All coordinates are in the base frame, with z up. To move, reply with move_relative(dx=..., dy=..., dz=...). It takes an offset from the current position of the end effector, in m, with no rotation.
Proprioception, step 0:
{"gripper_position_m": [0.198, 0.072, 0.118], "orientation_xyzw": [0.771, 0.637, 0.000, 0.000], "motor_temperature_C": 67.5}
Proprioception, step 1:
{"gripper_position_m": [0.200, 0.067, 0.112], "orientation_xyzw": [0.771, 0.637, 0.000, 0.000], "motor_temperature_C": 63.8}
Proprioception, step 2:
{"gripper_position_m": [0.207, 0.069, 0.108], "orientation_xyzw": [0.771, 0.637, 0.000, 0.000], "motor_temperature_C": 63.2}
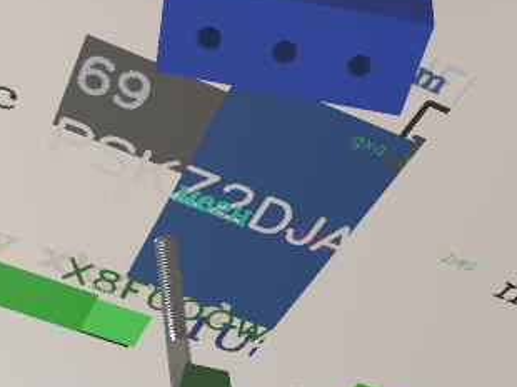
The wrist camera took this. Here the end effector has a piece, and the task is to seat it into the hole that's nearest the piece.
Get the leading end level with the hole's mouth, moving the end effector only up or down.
move_relative(dx=0.000, dy=0.000, dz=-0.045)
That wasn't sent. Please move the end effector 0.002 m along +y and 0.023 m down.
move_relative(dx=0.000, dy=0.002, dz=-0.023)
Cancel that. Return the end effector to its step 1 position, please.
move_relative(dx=-0.007, dy=-0.002, dz=0.004)
